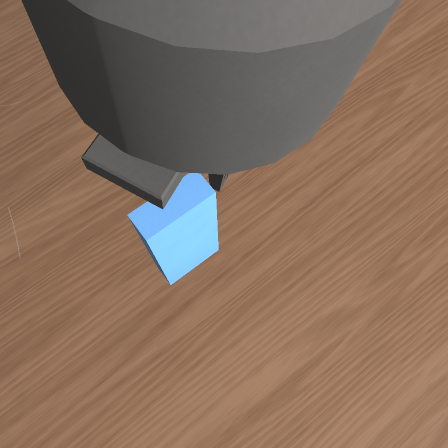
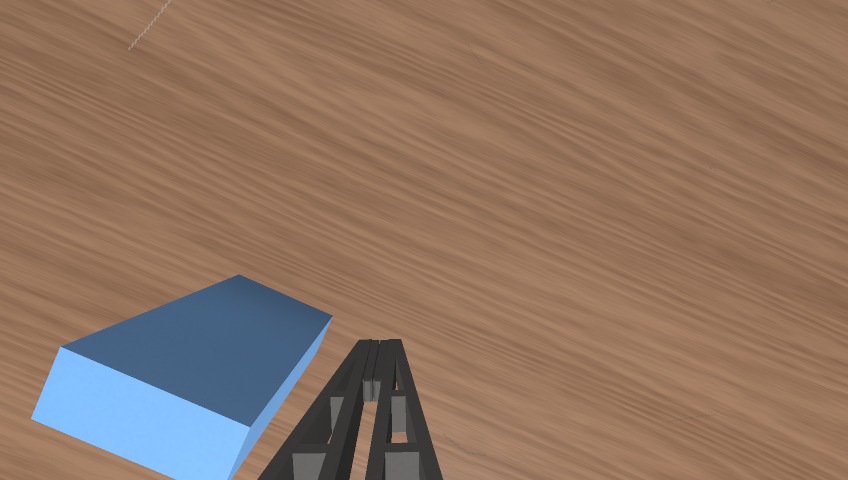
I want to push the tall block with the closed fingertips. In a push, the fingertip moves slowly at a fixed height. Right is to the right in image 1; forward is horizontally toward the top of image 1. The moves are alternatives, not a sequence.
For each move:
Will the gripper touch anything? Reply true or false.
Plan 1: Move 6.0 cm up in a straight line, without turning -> false
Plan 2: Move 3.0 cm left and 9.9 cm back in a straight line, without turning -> true
